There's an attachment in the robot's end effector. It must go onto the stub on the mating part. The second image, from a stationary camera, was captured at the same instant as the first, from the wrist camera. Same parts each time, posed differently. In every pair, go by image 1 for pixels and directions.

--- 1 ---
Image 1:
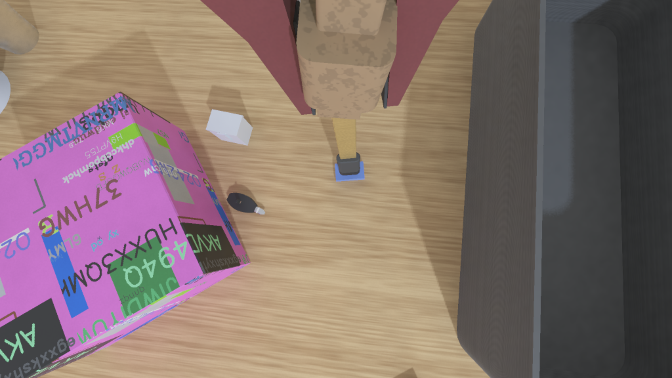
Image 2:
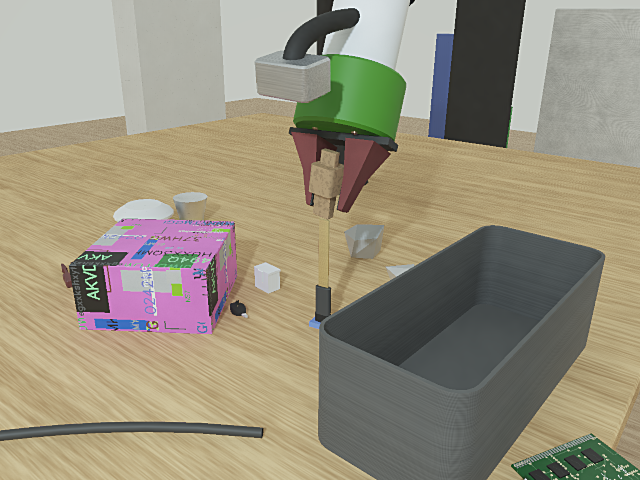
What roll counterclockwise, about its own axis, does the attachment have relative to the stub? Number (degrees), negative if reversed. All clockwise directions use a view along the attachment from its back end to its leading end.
-7.1
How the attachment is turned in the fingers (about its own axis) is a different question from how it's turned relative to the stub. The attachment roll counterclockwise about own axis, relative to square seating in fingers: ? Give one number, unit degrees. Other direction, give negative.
-7.1
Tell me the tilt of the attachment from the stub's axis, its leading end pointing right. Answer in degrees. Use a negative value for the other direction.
-6.3
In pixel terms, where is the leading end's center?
(339, 109)
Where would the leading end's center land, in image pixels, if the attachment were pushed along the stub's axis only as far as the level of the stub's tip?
(339, 112)

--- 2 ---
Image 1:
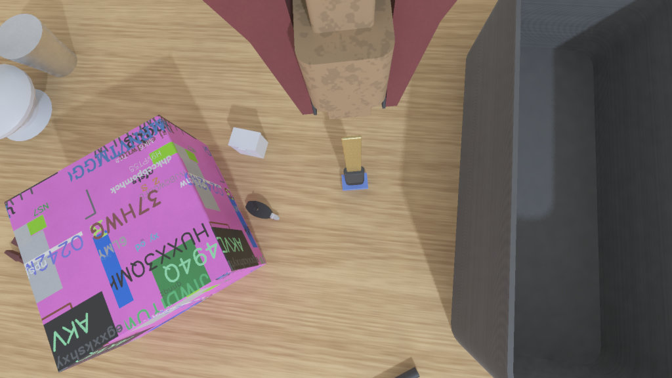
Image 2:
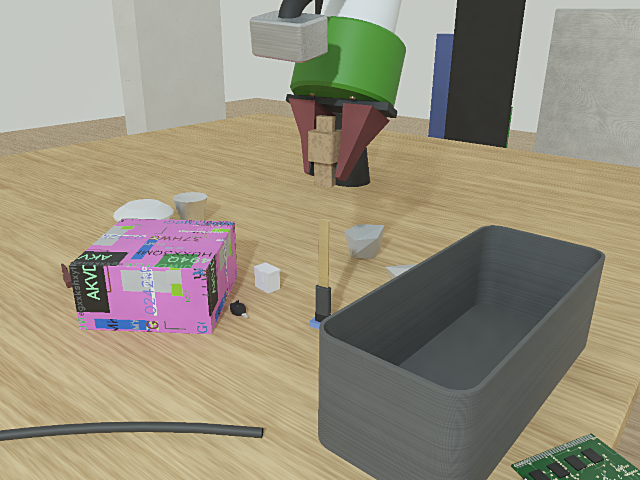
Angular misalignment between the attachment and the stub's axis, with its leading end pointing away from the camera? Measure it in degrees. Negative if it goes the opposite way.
0.0
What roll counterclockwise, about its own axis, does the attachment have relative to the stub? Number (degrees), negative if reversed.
0.0
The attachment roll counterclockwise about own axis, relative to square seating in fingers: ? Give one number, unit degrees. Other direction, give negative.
0.0
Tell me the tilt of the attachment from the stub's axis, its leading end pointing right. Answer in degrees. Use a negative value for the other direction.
0.0
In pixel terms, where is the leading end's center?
(349, 108)
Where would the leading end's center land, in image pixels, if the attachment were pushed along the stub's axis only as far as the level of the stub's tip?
(351, 137)

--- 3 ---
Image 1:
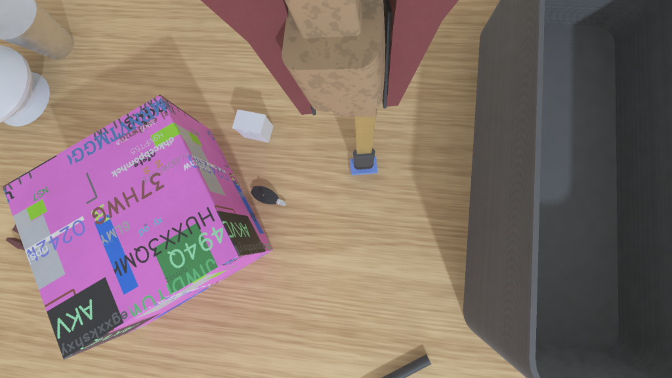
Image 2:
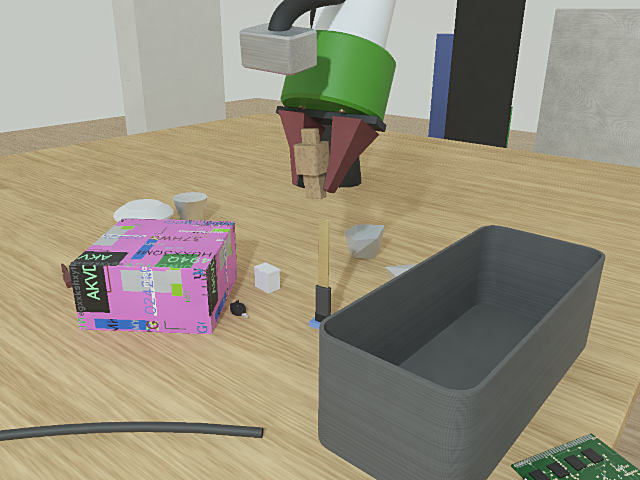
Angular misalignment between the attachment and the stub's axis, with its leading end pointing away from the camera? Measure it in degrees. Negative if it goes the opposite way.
0.5
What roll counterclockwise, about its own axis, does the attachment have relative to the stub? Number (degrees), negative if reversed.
-9.3
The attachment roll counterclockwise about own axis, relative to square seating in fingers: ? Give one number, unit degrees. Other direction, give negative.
-9.3
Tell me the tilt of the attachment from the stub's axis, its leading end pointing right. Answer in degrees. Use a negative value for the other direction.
6.6
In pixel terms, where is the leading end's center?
(356, 107)
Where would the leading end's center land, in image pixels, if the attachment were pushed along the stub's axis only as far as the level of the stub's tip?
(357, 127)
